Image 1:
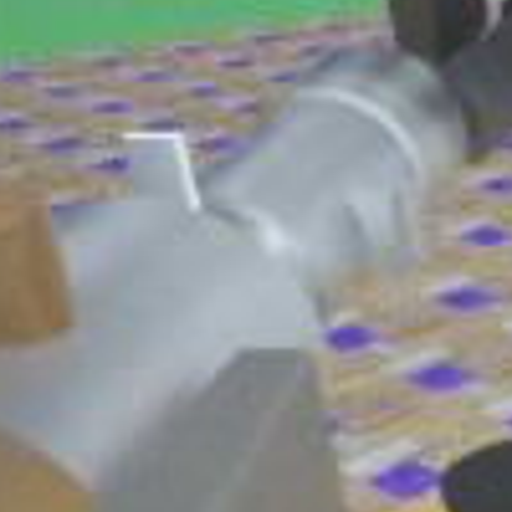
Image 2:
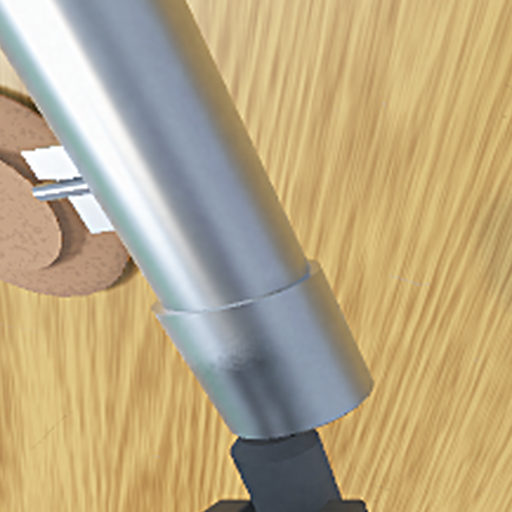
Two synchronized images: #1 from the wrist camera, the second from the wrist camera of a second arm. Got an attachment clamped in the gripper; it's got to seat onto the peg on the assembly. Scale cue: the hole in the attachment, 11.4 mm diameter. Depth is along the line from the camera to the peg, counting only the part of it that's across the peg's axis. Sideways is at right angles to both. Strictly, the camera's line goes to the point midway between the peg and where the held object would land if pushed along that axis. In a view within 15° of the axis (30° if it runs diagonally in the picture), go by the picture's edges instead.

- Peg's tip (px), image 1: (448, 122)
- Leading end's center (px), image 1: (383, 128)
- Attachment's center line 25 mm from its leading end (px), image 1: (301, 212)
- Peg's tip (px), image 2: (270, 431)
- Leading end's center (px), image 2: (304, 404)
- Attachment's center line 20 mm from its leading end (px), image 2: (216, 243)
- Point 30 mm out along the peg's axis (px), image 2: (167, 179)
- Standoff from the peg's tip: 4.0 mm
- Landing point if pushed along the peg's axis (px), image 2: (314, 431)
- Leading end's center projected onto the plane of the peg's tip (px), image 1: (400, 116)

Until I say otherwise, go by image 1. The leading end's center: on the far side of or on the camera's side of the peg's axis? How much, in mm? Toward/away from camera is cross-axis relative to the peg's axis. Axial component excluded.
4.4 mm to the far side

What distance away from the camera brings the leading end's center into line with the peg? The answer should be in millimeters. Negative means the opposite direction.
-4.4

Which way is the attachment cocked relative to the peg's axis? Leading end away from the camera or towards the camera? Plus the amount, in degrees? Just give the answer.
7° away

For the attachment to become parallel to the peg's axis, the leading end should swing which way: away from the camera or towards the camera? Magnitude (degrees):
7° towards

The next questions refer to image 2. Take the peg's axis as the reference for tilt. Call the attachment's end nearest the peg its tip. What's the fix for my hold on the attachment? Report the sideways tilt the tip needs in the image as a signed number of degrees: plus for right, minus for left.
-8°

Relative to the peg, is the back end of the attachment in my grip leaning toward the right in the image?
No
